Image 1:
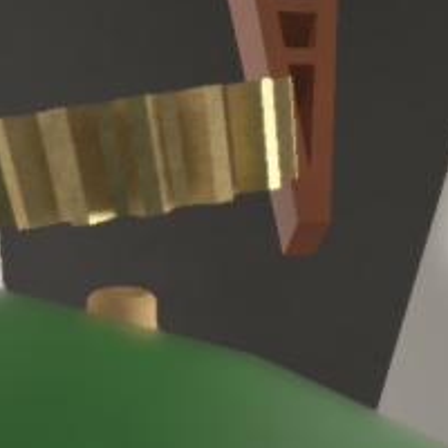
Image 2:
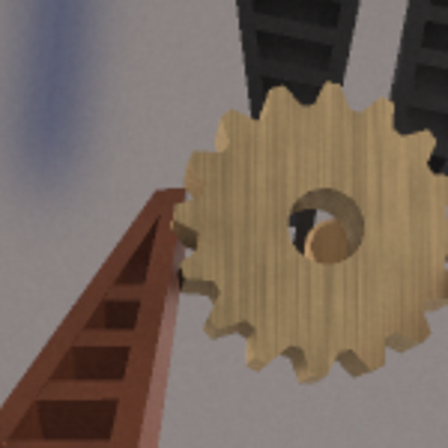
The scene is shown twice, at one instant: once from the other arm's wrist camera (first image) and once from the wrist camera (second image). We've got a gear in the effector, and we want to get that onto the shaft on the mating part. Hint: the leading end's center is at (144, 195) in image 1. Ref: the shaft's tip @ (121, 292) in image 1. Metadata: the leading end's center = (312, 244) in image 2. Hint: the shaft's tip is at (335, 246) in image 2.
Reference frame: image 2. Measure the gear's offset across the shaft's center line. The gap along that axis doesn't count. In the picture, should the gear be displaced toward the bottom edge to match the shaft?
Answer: No

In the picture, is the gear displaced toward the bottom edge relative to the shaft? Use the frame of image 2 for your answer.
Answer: Yes

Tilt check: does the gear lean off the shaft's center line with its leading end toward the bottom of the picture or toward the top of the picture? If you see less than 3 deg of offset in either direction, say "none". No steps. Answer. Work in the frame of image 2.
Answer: none
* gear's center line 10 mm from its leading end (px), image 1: (130, 113)
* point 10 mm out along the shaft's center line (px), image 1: (117, 218)
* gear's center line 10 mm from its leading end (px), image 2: (324, 228)
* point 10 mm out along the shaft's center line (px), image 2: (337, 232)
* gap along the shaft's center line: 12.7 mm
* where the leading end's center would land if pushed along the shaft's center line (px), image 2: (310, 261)
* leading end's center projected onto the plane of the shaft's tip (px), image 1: (146, 288)

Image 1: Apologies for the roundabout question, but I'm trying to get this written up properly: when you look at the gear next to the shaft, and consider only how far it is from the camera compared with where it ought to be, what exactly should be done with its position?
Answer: Move it closer to the camera

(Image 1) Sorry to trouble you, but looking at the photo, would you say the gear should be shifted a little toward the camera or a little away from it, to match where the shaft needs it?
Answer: toward

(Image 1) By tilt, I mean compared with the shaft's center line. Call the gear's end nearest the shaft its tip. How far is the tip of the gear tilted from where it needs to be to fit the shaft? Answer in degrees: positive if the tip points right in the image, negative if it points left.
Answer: +9°

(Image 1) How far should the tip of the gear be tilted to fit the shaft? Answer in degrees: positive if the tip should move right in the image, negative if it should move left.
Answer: -9°

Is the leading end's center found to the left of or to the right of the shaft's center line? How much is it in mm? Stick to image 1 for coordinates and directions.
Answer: right, 3.7 mm

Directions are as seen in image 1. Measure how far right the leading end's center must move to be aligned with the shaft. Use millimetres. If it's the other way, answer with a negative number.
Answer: -3.7

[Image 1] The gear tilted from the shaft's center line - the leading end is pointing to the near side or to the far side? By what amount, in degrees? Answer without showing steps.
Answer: far side, 1 deg
